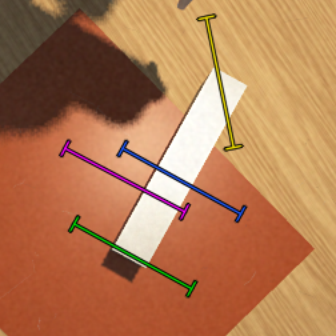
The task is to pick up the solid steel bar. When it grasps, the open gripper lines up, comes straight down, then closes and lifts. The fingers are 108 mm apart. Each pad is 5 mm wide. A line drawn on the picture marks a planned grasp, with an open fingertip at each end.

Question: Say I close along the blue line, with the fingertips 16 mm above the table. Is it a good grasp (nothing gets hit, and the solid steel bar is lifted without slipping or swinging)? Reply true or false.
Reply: true
